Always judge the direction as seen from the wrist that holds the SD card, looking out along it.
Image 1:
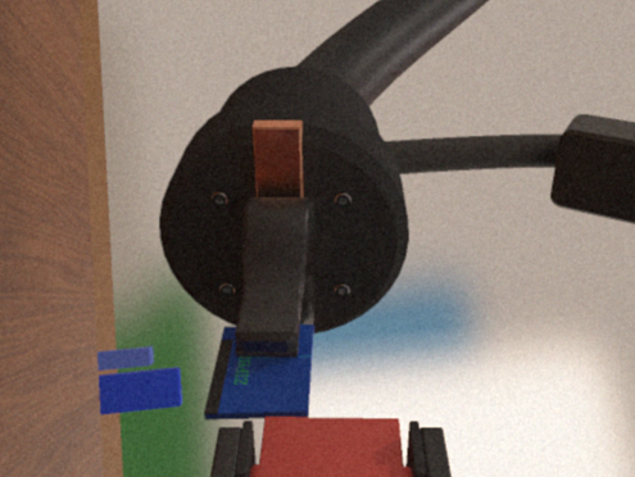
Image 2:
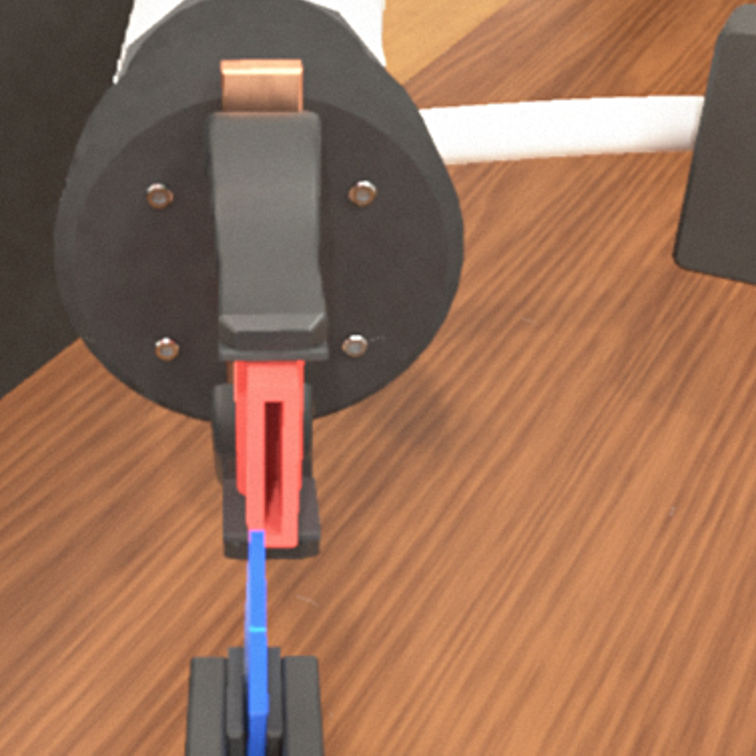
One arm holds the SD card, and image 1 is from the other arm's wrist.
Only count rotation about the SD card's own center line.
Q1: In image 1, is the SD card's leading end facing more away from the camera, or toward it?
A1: Toward
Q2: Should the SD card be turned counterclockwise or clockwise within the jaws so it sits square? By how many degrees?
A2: 3° counterclockwise
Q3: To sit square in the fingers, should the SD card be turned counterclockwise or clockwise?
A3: Counterclockwise
